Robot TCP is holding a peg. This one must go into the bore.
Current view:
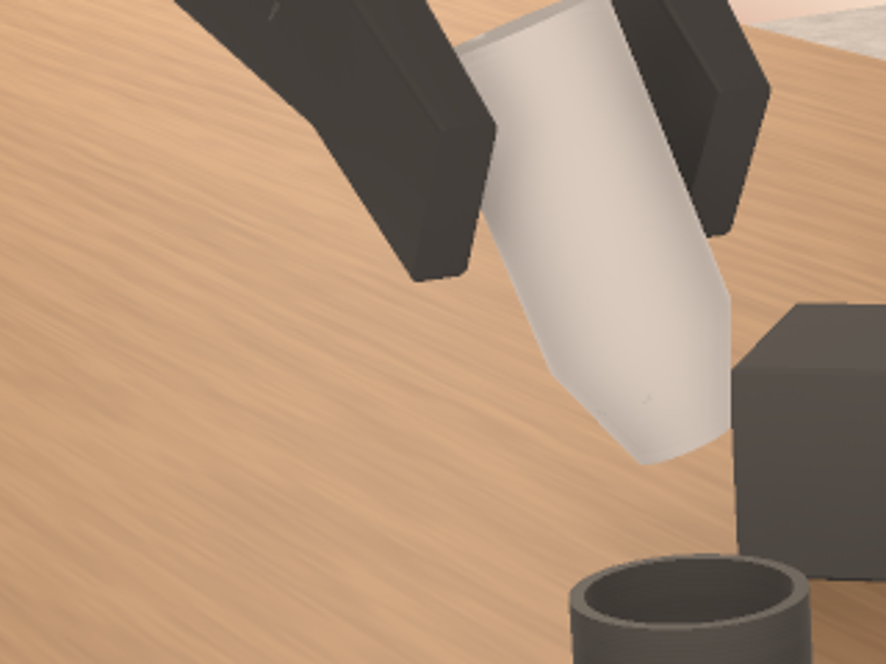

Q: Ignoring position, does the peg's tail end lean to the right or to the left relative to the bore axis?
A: left

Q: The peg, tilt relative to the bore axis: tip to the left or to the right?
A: right

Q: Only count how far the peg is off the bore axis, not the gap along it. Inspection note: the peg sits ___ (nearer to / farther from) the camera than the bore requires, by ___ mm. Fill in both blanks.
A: Farther from, 4.4 mm

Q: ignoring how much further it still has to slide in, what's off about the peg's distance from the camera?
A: it's too far

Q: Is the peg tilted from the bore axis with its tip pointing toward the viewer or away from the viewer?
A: toward

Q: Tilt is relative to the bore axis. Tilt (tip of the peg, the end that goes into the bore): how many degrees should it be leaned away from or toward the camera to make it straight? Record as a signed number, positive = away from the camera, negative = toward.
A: 4.7°

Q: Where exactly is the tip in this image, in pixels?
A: (685, 443)

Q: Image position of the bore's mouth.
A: (688, 590)

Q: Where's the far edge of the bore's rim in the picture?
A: (687, 558)

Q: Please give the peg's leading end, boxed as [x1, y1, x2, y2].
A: [639, 422, 731, 464]

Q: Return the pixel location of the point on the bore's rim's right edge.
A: (794, 584)

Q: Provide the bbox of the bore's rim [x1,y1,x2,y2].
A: [584, 558, 793, 624]

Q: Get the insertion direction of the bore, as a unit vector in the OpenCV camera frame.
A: [0.05, 0.91, 0.41]

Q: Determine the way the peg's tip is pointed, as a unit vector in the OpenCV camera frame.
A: [0.38, 0.87, 0.32]

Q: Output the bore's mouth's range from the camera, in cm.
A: 37.8 cm

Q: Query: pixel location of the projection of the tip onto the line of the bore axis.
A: (681, 455)

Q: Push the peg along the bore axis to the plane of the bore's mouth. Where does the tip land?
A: (692, 577)
